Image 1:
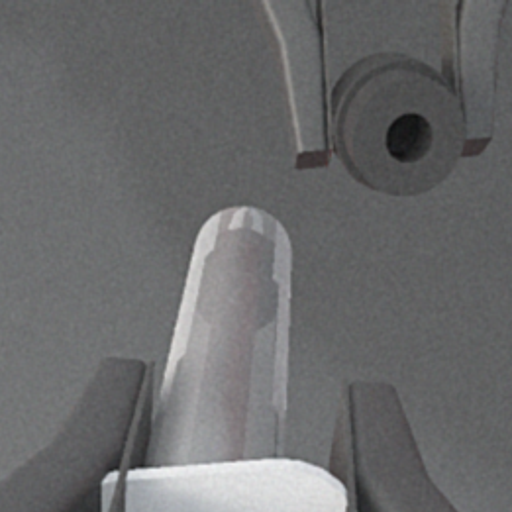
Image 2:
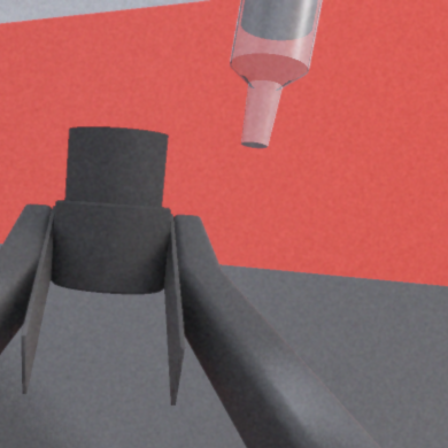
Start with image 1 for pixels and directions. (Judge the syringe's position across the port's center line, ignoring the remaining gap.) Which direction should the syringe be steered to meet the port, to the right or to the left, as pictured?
It should be steered to the right.
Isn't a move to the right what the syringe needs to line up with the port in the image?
Yes
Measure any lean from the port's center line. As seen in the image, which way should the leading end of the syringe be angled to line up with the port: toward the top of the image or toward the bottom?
bottom
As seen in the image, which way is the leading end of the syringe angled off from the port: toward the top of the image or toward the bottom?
top
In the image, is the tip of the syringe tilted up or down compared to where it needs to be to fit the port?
up
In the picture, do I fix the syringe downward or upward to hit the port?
Fix it upward in the picture.
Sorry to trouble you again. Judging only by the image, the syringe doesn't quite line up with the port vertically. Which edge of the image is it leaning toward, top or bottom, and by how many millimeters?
Bottom, 11.6 mm
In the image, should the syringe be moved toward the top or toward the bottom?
Top
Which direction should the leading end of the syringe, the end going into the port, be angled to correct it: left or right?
left
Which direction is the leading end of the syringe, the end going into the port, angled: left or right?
right
